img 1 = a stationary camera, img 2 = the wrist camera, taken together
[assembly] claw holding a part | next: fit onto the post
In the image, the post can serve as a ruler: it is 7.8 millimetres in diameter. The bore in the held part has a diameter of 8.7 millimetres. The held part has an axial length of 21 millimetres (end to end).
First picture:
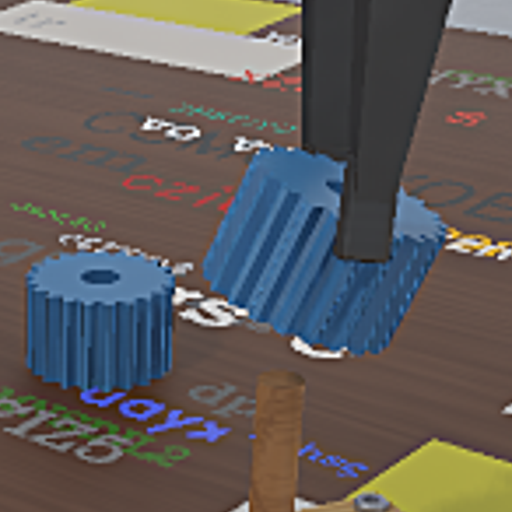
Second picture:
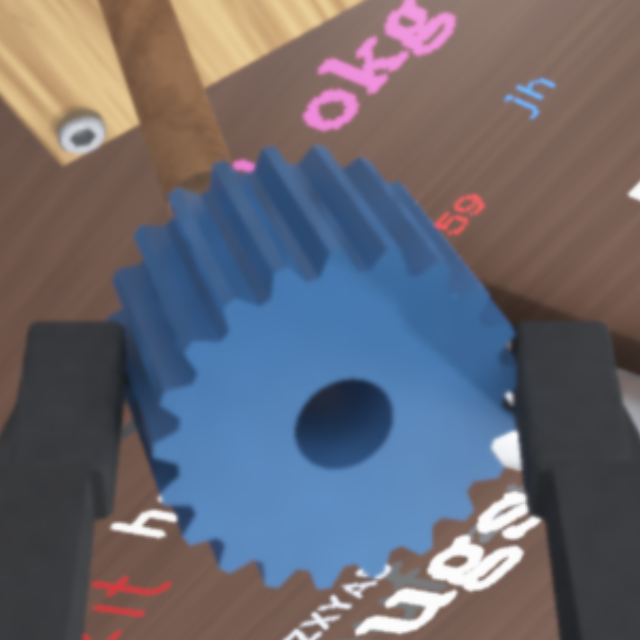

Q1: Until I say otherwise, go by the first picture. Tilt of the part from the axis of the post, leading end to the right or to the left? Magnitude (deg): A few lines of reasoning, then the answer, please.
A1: Leading end at (293, 304)
10 mm back along its center line: (320, 251)
If it were straight, that would be at (298, 248)
The difference has a component of 22.8 px to the right
At about 6.4 px/mm, that's 22.8 / 6.4 = 3.6 mm
Its tail end leans asin(3.6 / 10) = 21° that way, so its leading end points to the left
=> 21° left
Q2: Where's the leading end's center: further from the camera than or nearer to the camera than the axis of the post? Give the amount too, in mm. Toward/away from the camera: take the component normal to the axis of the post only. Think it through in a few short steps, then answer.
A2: The first picture: leading end at (293, 304), post at (281, 379)
The second picture: leading end at (277, 302), post at (204, 197)
Let g be the gap along the axis, d the offset away from the first picture's camera, and s the offset to the right in the first picture
s ≈ 1.2 mm
In the first picture it looks 12.7 mm out along the axis: 0.91 g + 0.43 d = 12.7
In the second picture it looks 3.1 mm across the axis (right is positive): -0.94 d + 0.35 s = 3.1
Solving: g = 15.3 mm, d = -2.9 mm
=> 2.9 mm nearer
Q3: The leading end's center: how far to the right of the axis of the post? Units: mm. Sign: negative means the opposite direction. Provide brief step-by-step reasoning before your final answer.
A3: Leading end at (293, 304), post at (281, 379)
Gap along the axis ≈ 15.4 mm
Pushed straight on, it lands at (287, 387)
Its miss has a component of 7.1 px to the right
Scale that way ≈ 6.15 px/mm
Offset = 7.1 / 6.15 = 1.2 mm
=> 1.2
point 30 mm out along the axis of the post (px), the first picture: (293, 215)
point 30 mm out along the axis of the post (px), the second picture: (291, 441)
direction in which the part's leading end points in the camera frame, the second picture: [-0.28, -0.32, 0.91]
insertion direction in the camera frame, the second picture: [-0.29, -0.63, 0.72]
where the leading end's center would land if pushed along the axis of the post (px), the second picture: (233, 186)
